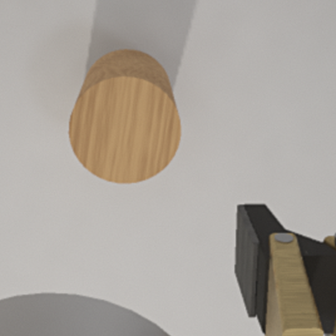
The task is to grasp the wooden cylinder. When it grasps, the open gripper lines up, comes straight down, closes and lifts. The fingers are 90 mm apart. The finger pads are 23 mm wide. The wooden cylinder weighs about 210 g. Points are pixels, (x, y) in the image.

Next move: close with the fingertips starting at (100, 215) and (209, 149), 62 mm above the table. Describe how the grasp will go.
The fingers miss it, and close on air.
